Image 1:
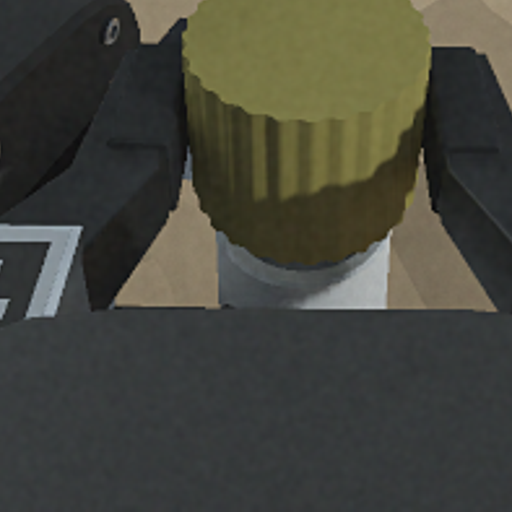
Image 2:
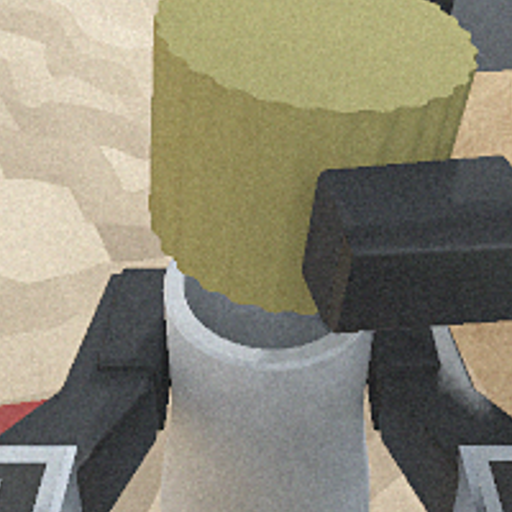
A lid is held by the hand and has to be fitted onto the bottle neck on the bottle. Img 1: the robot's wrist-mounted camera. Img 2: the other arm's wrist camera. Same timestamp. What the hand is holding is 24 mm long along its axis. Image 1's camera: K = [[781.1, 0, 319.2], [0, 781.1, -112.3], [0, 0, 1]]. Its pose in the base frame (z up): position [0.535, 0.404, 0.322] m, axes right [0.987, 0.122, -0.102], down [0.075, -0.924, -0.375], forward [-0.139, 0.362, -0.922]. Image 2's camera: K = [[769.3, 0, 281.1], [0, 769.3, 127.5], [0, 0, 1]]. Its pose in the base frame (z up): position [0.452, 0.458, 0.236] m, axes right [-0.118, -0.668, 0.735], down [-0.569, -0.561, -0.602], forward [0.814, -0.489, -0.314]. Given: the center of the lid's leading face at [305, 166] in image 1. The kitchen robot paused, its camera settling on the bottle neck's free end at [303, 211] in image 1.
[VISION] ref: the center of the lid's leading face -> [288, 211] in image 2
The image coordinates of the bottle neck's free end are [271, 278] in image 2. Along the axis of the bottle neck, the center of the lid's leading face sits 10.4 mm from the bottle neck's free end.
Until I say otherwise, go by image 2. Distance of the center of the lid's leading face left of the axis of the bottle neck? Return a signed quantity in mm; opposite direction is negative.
-1.8
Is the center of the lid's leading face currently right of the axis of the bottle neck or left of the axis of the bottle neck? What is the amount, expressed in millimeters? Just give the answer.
right, 1.8 mm
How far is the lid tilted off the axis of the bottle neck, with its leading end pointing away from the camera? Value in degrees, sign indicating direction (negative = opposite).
-2
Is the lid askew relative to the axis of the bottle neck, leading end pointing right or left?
left
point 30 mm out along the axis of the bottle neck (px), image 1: [305, 43]
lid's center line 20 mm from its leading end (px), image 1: [306, 56]
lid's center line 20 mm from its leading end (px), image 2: [311, 60]
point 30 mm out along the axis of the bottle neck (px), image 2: [276, 69]
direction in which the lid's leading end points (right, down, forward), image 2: [-0.11, 0.83, 0.55]
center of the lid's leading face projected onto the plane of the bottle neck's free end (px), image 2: [285, 274]
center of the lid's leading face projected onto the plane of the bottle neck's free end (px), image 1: [304, 221]
